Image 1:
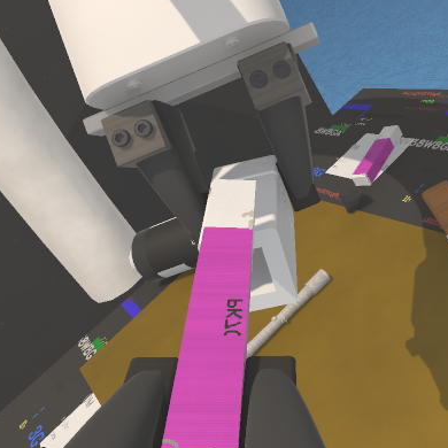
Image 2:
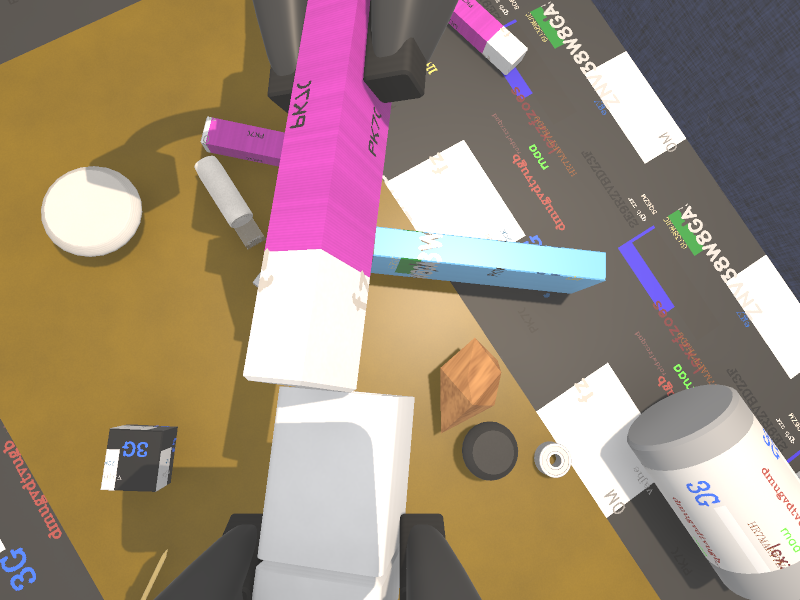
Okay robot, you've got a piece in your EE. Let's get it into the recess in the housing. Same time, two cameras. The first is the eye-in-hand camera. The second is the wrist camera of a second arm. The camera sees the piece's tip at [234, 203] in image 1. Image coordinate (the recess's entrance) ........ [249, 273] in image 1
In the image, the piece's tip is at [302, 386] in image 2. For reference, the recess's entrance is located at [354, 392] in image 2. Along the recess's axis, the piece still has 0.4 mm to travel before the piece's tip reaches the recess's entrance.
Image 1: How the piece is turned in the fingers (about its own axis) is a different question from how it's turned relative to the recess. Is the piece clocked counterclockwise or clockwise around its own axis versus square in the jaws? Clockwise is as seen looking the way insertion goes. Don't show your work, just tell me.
clockwise
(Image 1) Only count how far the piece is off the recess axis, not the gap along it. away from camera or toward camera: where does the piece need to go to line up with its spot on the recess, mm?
away from camera, 24.4 mm
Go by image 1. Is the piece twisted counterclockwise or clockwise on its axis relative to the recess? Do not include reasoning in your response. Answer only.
clockwise
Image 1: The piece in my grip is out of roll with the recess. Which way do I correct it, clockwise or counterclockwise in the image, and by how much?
Counterclockwise, by 17°.
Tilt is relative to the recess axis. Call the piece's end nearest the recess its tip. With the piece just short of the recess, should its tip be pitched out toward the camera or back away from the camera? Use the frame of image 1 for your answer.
Back away from the camera
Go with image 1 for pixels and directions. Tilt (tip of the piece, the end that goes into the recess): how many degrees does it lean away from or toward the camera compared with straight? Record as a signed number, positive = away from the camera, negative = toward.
-2°
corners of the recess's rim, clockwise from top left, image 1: [221, 255], [261, 247], [275, 291], [237, 299]
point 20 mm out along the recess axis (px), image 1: [245, 324]
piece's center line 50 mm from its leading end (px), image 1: [216, 353]
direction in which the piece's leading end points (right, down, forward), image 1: [-0.03, -0.45, 0.89]
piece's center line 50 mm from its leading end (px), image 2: [341, 119]
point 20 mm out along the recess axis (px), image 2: [363, 301]
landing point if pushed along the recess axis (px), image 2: [301, 389]
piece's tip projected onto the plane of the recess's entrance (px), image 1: [234, 202]
